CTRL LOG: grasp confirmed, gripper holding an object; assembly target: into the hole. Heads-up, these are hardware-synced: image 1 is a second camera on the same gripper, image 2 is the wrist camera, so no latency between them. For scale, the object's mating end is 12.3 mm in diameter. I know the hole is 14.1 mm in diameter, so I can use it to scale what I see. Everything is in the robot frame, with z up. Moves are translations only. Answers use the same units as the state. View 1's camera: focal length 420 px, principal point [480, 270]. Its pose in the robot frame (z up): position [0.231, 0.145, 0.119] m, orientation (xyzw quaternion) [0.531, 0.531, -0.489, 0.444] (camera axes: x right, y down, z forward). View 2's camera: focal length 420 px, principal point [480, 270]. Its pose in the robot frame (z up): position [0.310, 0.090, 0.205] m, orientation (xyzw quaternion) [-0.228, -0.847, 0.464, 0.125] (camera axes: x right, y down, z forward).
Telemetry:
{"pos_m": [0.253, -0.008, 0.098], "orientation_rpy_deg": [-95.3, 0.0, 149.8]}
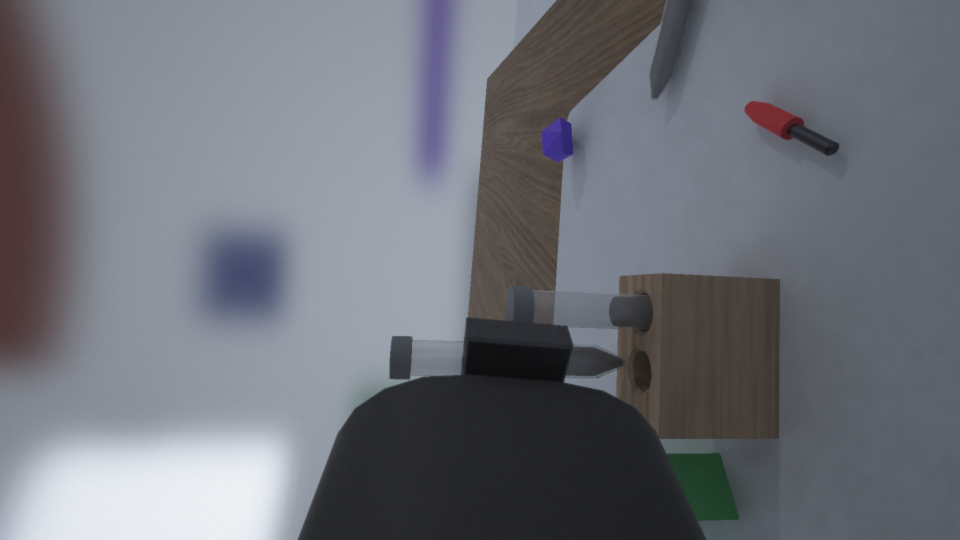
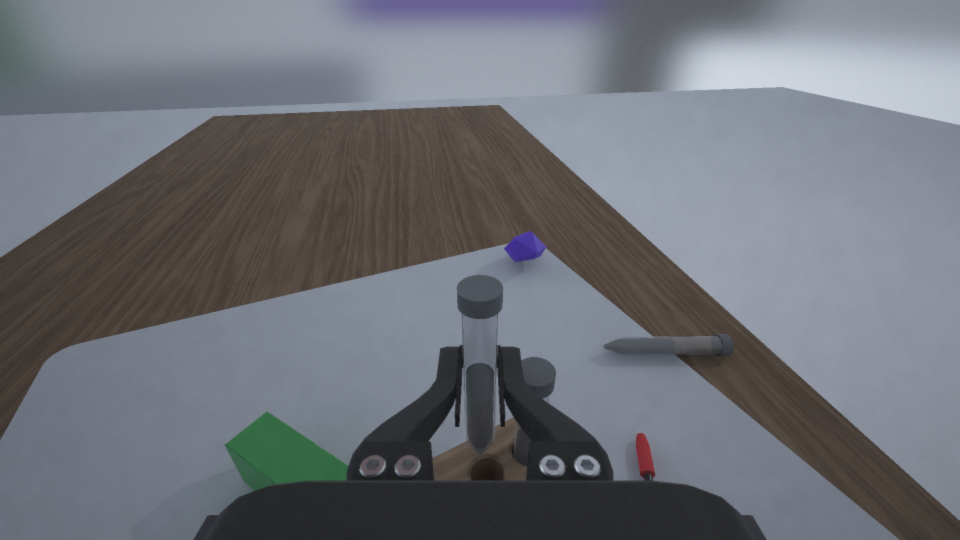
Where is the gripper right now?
[0.253, -0.008, 0.098]
